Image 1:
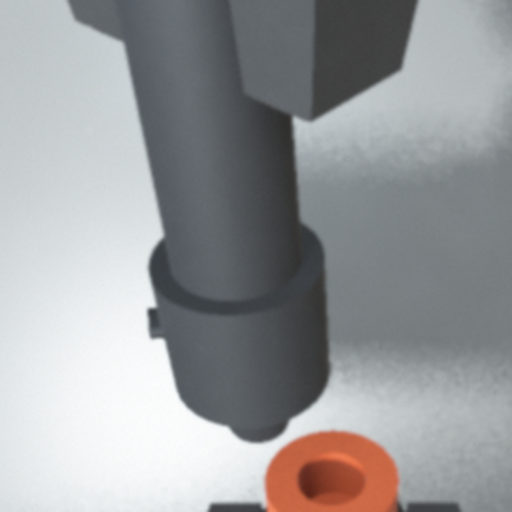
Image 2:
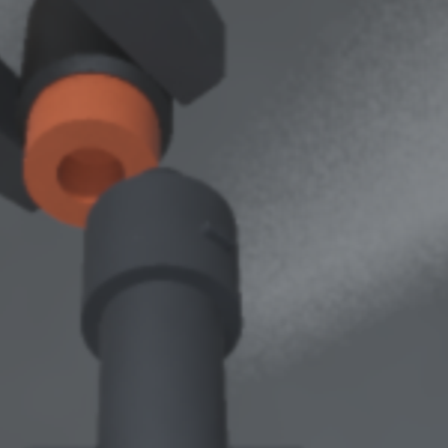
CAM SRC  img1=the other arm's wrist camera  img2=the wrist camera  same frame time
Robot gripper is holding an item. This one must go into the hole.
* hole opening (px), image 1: [331, 479]
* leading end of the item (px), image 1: [259, 422]
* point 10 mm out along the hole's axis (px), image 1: [329, 408]
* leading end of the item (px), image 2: [160, 191]
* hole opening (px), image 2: [91, 176]
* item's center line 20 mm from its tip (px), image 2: [161, 335]
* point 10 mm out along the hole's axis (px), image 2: [87, 240]
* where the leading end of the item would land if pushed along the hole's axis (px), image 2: [161, 155]
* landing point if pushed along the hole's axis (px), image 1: [263, 459]

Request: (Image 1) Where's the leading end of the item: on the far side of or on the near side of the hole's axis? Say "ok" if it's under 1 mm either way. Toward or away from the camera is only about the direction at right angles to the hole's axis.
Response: far side

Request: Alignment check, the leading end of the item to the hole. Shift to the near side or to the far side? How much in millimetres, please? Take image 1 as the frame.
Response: 3 mm to the near side

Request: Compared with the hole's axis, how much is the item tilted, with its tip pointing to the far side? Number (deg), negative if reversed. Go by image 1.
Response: -1

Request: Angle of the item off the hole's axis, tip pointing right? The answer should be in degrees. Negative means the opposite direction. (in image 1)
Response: 1
